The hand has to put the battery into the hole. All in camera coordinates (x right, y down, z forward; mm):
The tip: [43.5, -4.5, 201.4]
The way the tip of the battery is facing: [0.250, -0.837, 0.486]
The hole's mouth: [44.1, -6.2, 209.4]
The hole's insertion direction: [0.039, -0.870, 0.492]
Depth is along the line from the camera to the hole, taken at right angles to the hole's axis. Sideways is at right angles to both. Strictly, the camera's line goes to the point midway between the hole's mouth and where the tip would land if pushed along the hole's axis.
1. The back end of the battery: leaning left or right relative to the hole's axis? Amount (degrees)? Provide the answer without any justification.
12° left

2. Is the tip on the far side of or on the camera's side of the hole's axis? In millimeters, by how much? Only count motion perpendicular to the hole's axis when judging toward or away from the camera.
6 mm to the camera's side

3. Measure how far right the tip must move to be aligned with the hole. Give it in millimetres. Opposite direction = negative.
-1

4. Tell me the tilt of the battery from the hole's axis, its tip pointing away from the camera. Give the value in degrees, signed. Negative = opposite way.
+3
